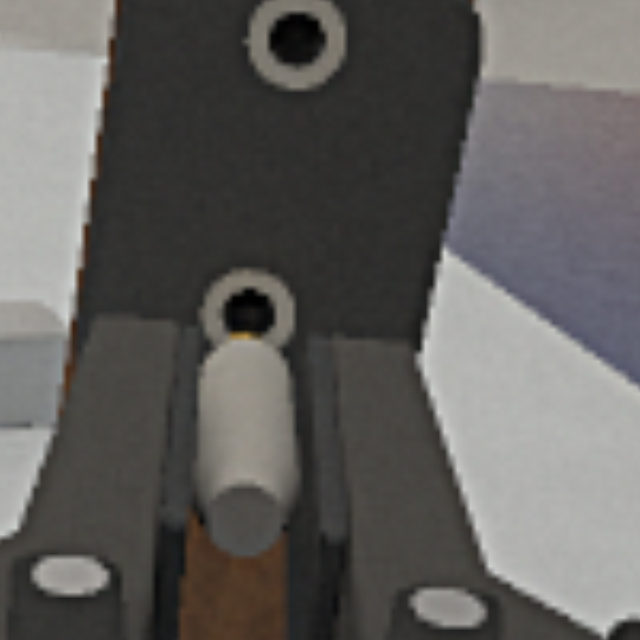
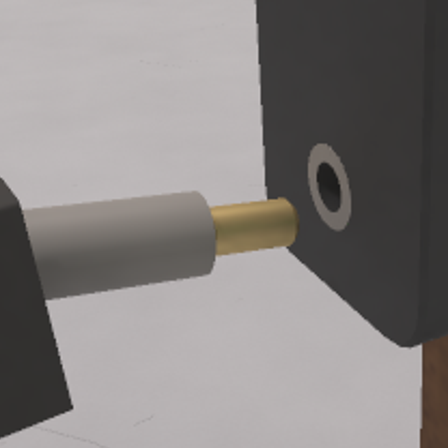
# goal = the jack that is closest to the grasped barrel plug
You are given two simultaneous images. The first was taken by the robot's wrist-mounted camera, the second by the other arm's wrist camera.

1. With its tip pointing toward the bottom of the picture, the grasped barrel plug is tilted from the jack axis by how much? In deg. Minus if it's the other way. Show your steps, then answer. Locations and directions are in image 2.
Tip at (291,221)
20 mm back along its center line: (116,244)
If it were straight, that would be at (118,264)
The difference has a component of 19.8 px toward the top of the picture
At about 9.6 px/mm, that's 19.8 / 9.6 = 2.1 mm
Its back end leans asin(2.1 / 20) = 6° that way, so its tip points toward the bottom of the picture
Final answer: 6
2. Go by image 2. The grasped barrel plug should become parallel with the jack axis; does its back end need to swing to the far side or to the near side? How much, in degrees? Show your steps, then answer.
Tip at (291,221)
20 mm back along its center line: (116,244)
If it were straight, that would be at (118,264)
The difference has a component of 1.7 px to the near side
At about 2.2 px/mm, that's 1.7 / 2.2 = 0.8 mm
Its back end leans asin(0.8 / 20) = 2° that way, so its tip points to the far side
Final answer: far side, 2°
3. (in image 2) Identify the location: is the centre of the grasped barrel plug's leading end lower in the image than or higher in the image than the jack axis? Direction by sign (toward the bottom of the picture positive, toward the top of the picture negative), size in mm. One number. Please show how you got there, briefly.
Tip at (291,221), jack at (329,187)
Gap along the axis ≈ 4.9 mm
Pushed straight in, it lands at (330,211)
Its miss has a component of 24.1 px toward the bottom of the picture
Scale that way ≈ 8.57 px/mm
Offset = 24.1 / 8.57 = 2.8 mm
Final answer: 2.8
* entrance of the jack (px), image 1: (248,314)
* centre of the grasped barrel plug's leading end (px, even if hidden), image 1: (244,356)
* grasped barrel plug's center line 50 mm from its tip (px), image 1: (245,509)
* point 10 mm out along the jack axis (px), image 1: (248,345)
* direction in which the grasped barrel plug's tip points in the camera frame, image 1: [-0.01, -0.22, 0.97]
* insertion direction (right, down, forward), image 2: [0.84, -0.22, 0.49]
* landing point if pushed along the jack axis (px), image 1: (245,341)
